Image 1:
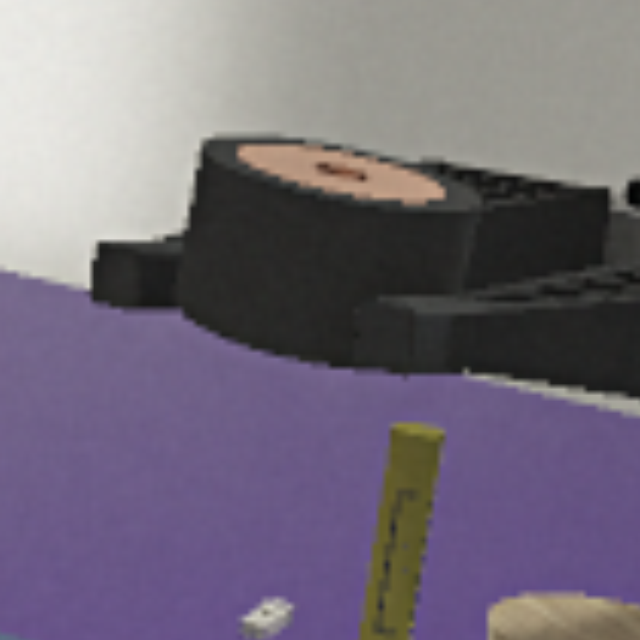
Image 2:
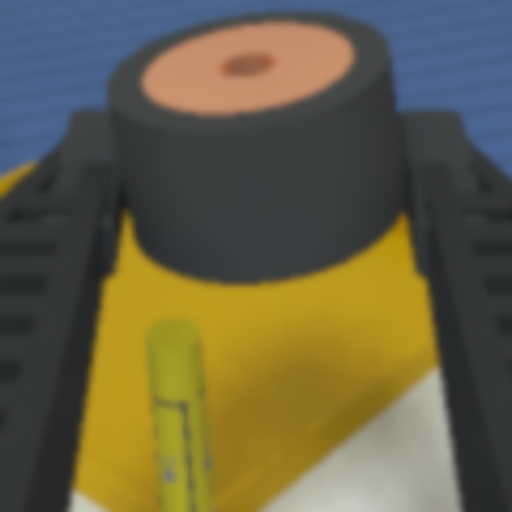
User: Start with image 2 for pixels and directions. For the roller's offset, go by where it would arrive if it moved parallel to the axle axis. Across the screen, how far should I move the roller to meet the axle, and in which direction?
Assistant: 12.8 mm to the left
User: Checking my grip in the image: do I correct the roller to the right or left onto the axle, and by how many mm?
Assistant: Left, 12.8 mm
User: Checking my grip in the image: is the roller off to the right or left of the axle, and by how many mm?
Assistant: Right, 12.8 mm
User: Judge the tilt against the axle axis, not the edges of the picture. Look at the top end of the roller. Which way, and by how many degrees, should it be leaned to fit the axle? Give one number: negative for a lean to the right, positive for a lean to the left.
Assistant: -5°
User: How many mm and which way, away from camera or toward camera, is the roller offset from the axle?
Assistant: 8.0 mm away from the camera.
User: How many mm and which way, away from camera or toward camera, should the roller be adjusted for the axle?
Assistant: 8.0 mm toward the camera.
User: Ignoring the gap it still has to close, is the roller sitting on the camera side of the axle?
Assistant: No
